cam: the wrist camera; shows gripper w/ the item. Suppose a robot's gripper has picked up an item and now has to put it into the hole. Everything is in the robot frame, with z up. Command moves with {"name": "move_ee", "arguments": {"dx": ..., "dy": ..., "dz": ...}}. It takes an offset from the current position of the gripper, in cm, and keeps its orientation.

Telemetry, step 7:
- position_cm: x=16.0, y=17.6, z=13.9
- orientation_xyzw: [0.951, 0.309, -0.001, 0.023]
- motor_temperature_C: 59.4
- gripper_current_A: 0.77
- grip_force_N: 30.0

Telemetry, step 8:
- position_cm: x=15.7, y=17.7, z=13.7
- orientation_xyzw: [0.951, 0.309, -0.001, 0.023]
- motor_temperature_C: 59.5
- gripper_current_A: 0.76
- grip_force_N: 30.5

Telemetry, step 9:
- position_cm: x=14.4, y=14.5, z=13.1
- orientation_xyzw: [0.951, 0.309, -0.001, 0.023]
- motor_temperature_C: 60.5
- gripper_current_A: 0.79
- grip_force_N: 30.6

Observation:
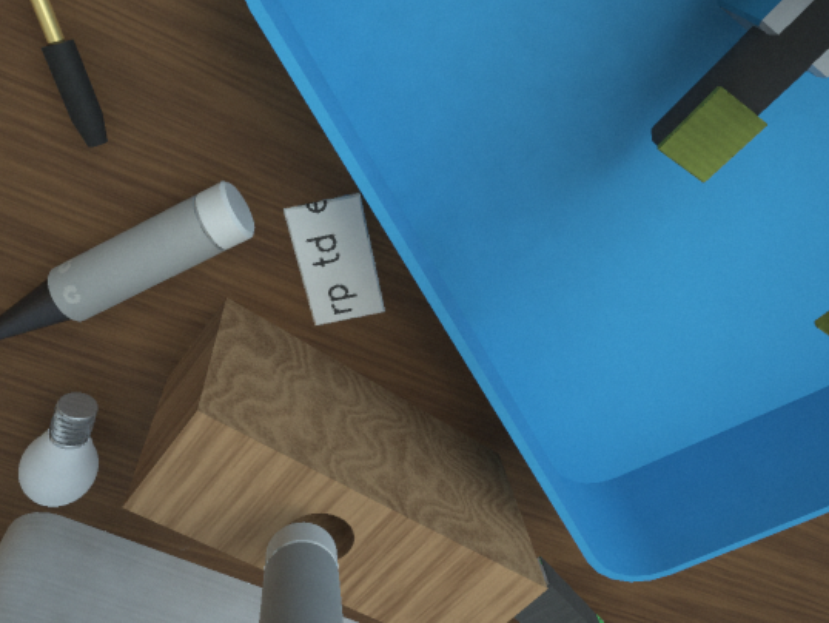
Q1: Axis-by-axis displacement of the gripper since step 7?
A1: x=-1.6, y=-3.1, z=-0.8
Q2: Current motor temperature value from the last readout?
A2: 60.5 C
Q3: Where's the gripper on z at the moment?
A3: 13.1 cm
